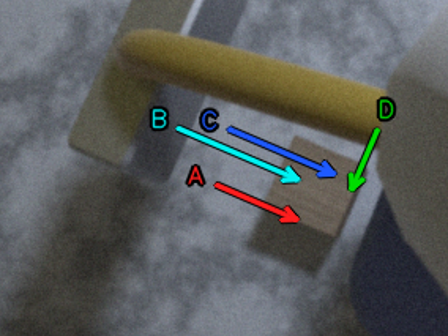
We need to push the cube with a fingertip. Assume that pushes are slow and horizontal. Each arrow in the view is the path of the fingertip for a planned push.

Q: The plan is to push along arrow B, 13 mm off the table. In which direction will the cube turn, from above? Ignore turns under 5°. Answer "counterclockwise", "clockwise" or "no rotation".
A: no rotation
